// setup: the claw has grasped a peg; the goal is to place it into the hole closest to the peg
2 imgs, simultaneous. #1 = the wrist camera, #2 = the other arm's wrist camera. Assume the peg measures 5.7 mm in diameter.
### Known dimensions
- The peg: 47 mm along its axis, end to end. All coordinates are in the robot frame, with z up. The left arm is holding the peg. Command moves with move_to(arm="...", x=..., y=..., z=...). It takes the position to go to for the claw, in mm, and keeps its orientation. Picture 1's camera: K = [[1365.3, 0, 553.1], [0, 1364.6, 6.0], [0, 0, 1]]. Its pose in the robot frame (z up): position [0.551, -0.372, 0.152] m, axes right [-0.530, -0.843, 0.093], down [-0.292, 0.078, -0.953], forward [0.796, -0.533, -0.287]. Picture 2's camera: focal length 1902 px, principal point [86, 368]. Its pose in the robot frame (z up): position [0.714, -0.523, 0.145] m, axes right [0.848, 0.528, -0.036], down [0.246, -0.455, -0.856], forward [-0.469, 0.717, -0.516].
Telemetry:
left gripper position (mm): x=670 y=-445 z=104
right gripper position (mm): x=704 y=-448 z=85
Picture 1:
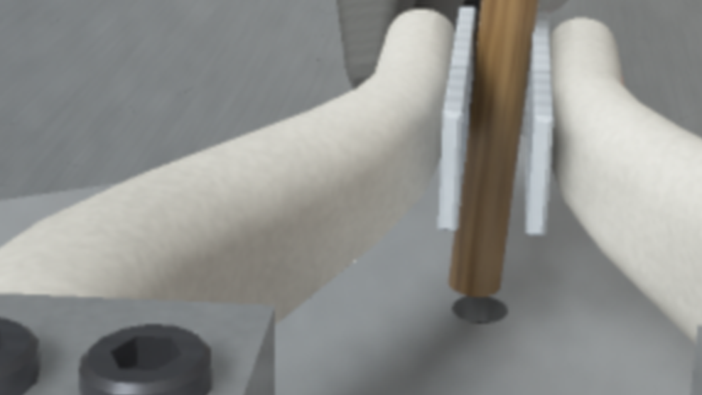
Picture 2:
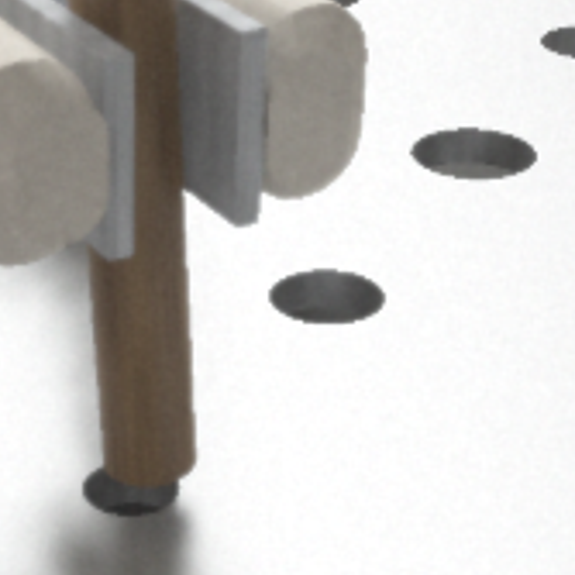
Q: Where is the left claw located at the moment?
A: x=670 y=-445 z=104
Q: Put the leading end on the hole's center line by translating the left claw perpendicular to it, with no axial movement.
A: move_to(arm="left", x=669, y=-445, z=104)
